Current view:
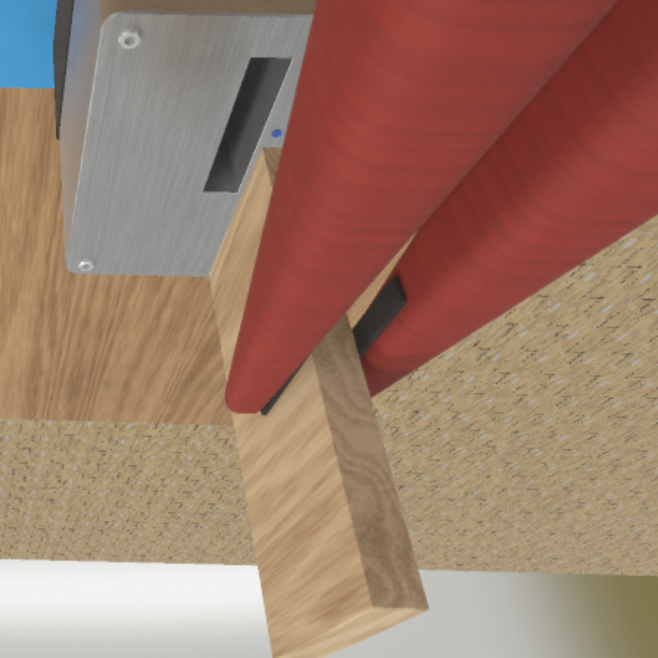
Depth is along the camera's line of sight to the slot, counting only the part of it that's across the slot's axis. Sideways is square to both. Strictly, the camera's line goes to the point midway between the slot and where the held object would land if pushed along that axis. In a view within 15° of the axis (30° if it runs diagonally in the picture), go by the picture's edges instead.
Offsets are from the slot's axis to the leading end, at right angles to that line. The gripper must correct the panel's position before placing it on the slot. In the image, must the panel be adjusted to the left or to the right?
To the right

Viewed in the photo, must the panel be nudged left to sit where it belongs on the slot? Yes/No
No

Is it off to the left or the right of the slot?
left

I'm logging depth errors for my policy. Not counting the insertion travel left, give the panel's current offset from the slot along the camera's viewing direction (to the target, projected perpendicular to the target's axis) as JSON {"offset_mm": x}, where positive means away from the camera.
{"offset_mm": -3.7}

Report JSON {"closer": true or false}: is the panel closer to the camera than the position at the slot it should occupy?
{"closer": true}
